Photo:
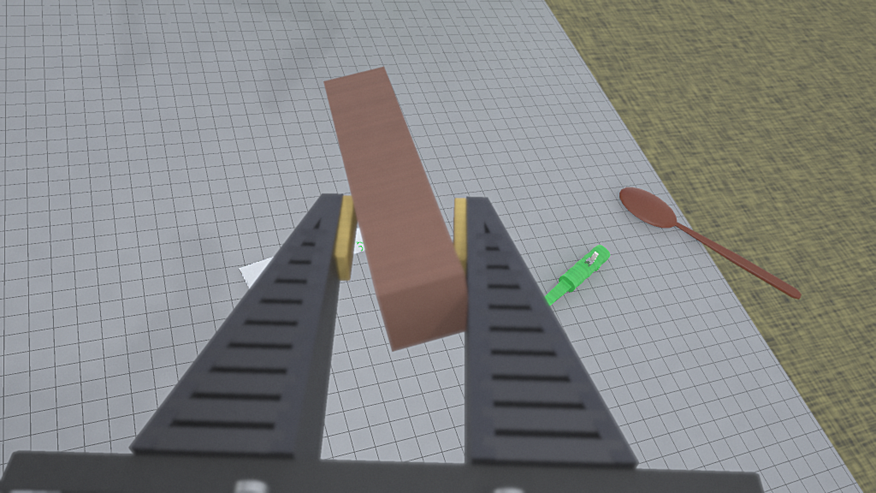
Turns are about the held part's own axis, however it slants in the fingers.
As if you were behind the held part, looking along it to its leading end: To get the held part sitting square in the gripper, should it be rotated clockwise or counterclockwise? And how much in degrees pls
Clockwise, 8.4°
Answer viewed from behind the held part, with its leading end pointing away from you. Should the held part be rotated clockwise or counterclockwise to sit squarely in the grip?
Clockwise
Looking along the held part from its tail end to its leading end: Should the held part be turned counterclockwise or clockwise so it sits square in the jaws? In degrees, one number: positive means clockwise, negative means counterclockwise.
+8.4
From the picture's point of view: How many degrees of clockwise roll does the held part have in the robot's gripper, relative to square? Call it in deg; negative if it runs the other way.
-8.4
